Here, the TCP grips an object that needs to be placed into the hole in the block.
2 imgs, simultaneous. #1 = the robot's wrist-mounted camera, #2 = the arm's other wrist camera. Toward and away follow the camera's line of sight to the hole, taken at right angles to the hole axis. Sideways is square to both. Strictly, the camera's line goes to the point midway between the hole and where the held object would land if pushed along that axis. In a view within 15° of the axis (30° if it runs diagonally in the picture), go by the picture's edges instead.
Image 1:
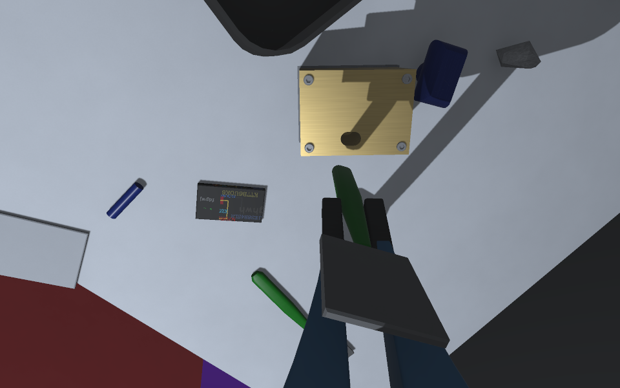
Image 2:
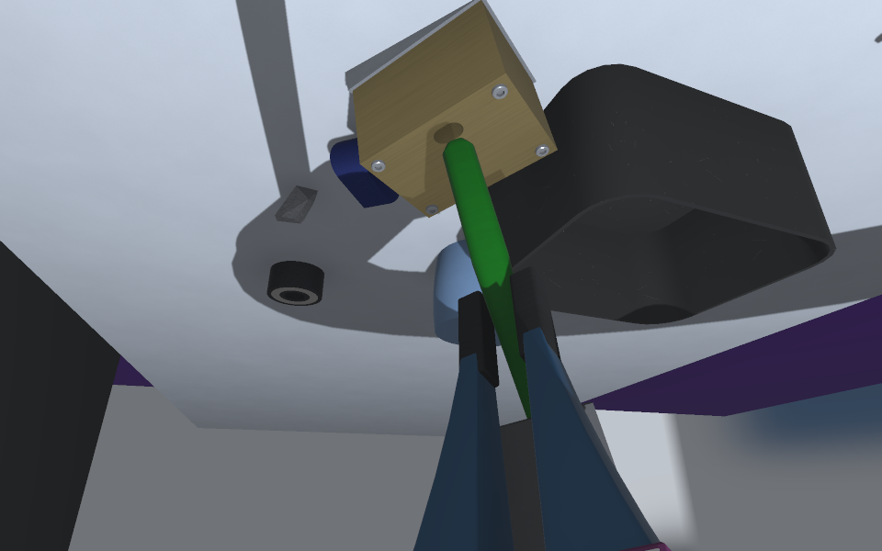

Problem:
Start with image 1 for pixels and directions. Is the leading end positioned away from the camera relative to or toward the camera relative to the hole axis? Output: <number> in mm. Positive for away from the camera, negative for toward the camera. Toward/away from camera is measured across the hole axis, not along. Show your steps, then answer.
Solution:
Image 1: leading end at [341, 170], hole at [350, 138]
Image 2: leading end at [456, 143], hole at [448, 133]
Let g be the gap along the axis, d the offset away from image 1's camera, and s the offset to the right in image 1
s ≈ -13.5 mm
In image 1 it looks 13.1 mm out along the axis: 0.25 g + 0.96 d + 0.11 s = 13.1
In image 2 it looks 4.1 mm out along the axis: 0.71 g - 0.47 d + 0.53 s = 4.1
Solving: g = 22.1 mm, d = 9.4 mm
=> 9.4
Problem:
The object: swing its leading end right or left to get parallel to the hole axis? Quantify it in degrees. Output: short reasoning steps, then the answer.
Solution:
Leading end at [341, 170]
50 mm back along its center line: [349, 198]
If it were straight, that would be at [352, 202]
The difference has a component of 1.2 px left
At about 2.16 px/mm, that's 1.2 / 2.16 = 0.6 mm
Its tail end leans asin(0.6 / 50) = 1° that way, so its leading end points right
=> Left, 1 degree
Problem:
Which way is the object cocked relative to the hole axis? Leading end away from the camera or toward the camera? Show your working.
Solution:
If it were straight, the object would be seen about 18° from end-on
It's seen about 15° from end-on
Its tail end leans 18 - 15 = 3° toward the camera, so its leading end points away from the camera
=> Away
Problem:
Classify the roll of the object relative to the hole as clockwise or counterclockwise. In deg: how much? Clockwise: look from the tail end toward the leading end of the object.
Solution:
Clockwise, 17 degrees
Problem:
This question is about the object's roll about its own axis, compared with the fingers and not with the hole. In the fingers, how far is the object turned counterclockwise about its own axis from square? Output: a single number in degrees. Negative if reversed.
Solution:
-16
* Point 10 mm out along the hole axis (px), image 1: [352, 142]
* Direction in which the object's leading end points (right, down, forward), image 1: [0.01, -0.32, 0.95]
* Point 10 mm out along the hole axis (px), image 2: [452, 151]
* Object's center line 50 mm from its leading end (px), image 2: [490, 259]
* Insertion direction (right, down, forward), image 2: [-0.15, -0.85, 0.50]
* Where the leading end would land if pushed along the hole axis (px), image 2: [446, 101]
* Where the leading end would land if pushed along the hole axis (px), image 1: [337, 160]
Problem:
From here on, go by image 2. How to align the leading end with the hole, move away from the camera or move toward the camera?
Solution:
Away
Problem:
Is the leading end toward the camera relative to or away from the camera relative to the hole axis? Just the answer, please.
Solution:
Toward
